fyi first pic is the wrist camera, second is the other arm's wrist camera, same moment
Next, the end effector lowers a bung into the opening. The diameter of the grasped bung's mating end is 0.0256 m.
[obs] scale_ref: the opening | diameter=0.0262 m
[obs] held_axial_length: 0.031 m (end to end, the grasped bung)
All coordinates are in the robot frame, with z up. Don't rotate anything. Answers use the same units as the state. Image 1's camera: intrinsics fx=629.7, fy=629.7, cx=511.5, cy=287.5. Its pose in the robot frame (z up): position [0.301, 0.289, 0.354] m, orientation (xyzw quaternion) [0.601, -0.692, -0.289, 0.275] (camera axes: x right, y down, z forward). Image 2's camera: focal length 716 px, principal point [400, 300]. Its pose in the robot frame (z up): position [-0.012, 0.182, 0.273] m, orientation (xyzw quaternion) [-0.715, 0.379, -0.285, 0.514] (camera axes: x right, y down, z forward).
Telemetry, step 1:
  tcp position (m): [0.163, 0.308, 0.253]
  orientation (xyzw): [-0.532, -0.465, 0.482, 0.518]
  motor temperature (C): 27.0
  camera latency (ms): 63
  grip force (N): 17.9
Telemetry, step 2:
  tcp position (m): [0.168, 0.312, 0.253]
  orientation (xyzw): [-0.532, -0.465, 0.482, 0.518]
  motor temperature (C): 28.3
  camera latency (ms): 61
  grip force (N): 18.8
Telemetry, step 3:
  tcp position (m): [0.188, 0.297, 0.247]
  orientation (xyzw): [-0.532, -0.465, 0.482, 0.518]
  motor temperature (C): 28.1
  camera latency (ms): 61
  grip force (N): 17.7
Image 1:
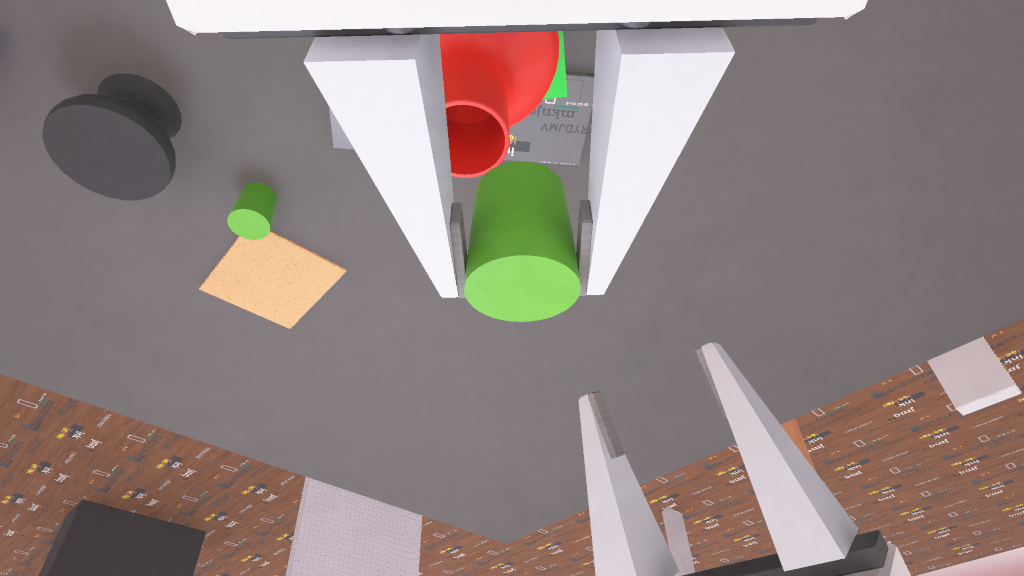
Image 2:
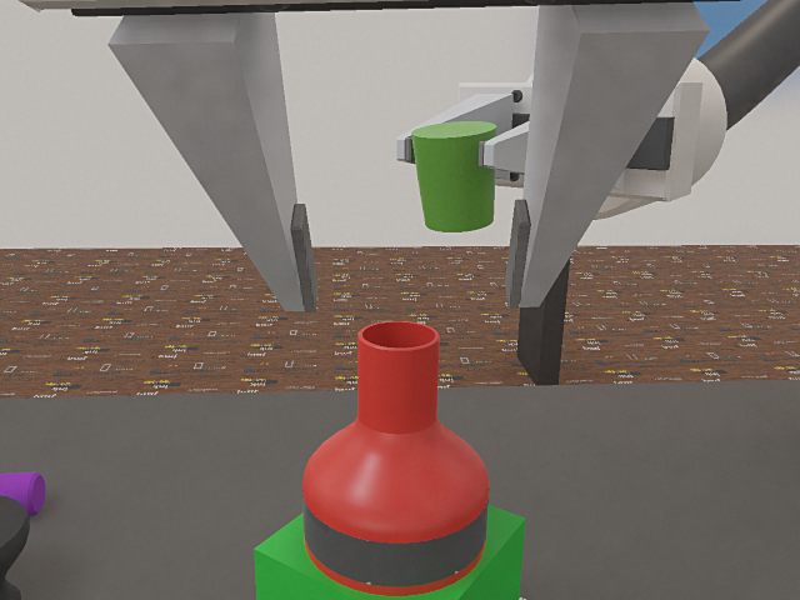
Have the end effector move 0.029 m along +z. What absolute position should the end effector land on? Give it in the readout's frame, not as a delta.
[0.188, 0.297, 0.276]

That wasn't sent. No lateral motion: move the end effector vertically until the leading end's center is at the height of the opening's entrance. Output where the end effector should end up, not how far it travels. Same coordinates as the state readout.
[0.188, 0.297, 0.205]

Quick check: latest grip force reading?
17.7 N

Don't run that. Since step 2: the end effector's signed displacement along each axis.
[0.020, -0.015, -0.006]
